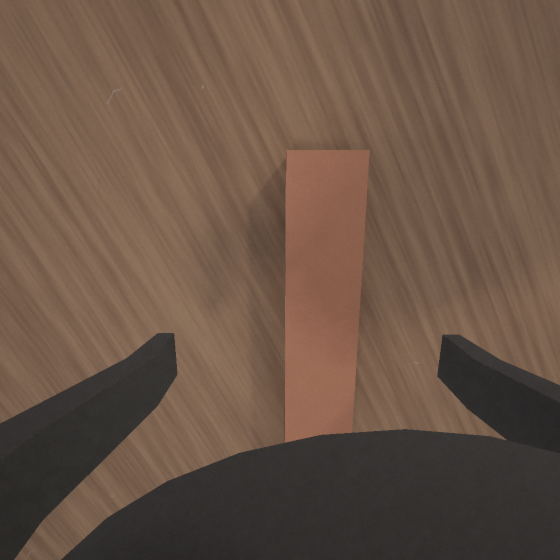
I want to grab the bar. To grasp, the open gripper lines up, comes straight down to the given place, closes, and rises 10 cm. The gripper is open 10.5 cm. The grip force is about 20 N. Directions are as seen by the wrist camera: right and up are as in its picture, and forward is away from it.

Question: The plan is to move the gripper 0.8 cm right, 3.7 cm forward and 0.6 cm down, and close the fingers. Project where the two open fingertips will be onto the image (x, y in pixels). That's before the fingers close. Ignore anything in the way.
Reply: [215, 348] and [418, 349]

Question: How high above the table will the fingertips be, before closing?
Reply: 1.3 cm

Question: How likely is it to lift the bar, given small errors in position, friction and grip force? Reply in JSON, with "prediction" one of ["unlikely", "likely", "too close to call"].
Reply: {"prediction": "likely"}

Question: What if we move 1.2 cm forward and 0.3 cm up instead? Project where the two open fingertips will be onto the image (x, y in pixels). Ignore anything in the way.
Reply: [185, 341] and [425, 342]

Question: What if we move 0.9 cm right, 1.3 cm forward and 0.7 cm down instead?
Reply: [205, 362] and [444, 364]
